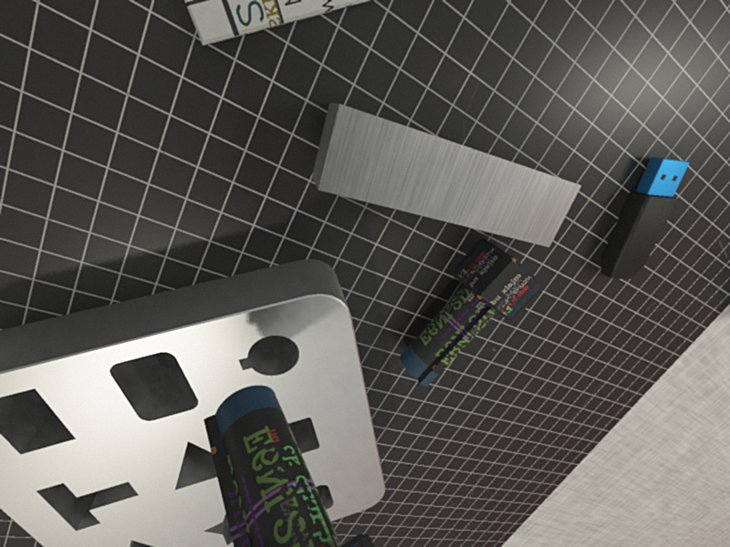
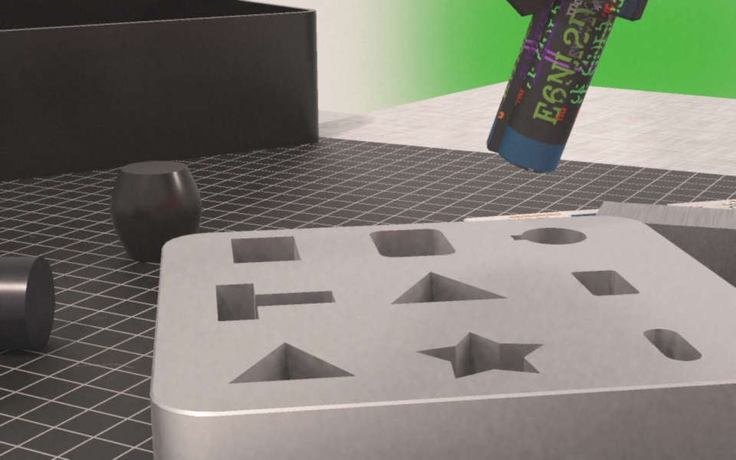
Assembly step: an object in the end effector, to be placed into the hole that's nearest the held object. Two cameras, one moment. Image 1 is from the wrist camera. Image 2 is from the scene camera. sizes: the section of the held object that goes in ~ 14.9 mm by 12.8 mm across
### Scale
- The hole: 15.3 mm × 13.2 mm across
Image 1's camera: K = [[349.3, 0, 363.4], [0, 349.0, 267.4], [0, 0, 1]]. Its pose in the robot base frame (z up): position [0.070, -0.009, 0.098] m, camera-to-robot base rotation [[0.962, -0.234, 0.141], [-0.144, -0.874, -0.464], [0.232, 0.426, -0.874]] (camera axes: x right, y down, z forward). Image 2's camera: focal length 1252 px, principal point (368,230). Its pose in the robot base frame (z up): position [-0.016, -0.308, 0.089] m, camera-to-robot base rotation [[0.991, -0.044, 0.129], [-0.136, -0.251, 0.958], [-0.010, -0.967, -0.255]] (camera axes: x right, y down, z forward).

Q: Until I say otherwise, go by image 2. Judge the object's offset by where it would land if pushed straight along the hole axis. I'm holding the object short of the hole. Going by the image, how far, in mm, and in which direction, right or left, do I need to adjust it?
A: 6 mm, right

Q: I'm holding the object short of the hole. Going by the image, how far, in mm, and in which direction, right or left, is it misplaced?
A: 6 mm, left

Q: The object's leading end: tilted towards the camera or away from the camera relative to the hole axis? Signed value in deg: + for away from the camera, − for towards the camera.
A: +8

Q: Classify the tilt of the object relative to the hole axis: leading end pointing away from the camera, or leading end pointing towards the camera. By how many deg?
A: away, 8°

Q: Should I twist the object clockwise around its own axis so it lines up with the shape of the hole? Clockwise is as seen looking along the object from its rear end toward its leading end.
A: no

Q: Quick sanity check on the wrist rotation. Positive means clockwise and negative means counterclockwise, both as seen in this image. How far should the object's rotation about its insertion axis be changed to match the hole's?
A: -9°
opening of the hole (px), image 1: (273,356)
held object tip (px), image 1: (245,404)
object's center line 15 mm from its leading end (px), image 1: (267,467)
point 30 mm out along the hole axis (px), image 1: (275,459)
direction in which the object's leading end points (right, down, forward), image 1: [-0.51, -0.52, 0.68]
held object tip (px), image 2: (525,160)
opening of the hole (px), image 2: (553,235)
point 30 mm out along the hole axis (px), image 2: (558,89)
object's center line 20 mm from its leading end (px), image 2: (560,68)
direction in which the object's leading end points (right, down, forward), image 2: [-0.29, 0.87, 0.41]
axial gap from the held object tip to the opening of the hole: 16 mm
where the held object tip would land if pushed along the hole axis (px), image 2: (523,235)
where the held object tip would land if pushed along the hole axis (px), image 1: (249,357)

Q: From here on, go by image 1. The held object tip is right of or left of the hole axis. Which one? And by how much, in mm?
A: left, 6 mm

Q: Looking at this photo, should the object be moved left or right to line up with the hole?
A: It should be moved right.
